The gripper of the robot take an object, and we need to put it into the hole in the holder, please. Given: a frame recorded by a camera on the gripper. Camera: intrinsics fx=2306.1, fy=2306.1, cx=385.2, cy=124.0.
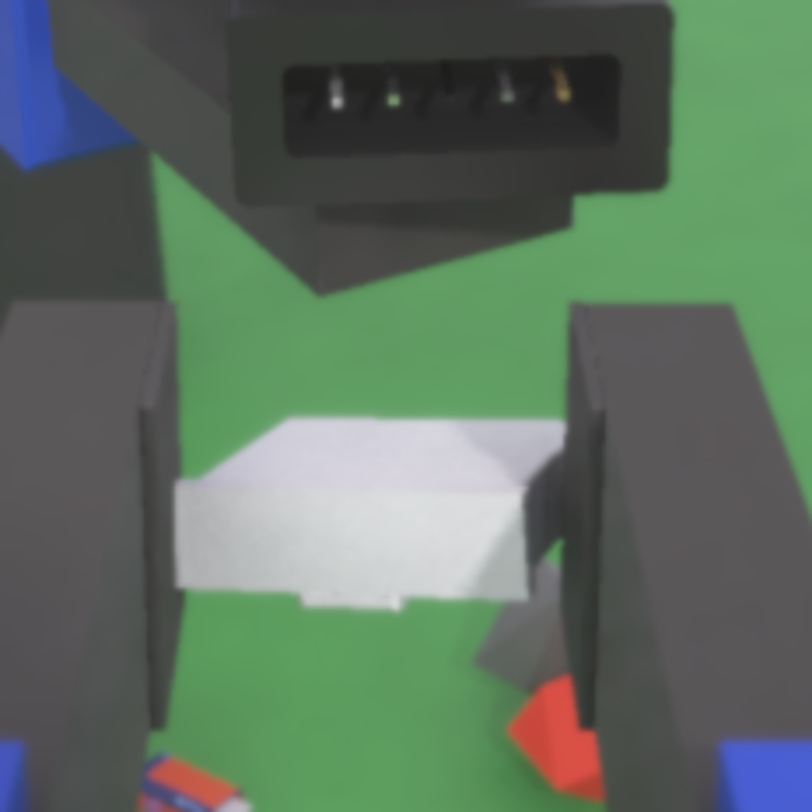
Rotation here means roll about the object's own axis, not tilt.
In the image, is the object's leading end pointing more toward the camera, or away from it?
away
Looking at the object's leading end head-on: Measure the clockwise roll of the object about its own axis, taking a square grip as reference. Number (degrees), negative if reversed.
4
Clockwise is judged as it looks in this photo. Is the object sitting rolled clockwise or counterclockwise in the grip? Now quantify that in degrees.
4 deg counterclockwise
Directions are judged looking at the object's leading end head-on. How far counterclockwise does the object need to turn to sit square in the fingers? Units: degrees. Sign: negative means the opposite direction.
4
